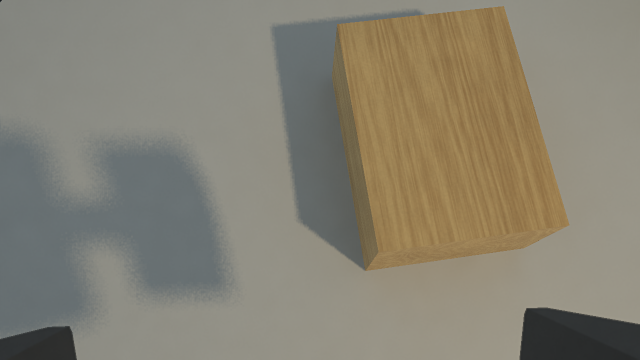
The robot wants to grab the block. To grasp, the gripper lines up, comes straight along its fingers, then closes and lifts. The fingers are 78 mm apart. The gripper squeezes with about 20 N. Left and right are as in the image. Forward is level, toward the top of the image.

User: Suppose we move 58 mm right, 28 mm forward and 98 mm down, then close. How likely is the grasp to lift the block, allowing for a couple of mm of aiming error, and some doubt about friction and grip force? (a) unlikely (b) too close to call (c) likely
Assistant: a

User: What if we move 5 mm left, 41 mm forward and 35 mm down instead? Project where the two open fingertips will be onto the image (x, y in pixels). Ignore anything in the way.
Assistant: [136, 190] and [434, 181]

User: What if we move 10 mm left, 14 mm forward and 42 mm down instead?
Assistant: [110, 299] and [413, 287]
